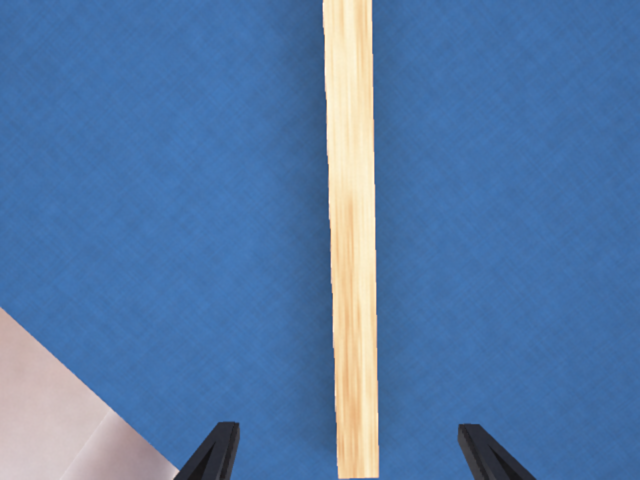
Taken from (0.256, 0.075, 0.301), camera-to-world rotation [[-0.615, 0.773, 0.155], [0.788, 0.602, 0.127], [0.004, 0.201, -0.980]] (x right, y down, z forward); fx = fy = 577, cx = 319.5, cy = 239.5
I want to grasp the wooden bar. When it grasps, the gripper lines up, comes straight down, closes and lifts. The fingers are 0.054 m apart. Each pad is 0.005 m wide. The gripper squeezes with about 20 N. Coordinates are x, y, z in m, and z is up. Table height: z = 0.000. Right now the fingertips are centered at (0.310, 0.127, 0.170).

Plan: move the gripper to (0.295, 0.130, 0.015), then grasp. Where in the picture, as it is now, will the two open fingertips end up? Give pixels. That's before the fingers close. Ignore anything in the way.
(301, 251) and (408, 252)

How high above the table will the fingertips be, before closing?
0.015 m

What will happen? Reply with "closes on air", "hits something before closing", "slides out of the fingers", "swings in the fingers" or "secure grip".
secure grip
